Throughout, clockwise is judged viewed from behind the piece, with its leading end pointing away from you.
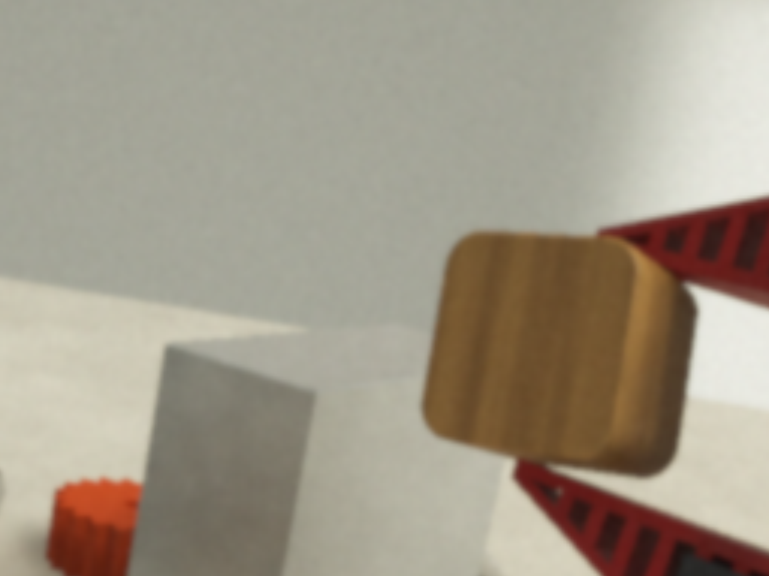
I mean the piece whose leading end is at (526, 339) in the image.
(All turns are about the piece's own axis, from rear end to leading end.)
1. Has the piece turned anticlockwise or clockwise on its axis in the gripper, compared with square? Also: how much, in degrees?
clockwise, 11 degrees
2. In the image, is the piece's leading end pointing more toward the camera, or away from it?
toward
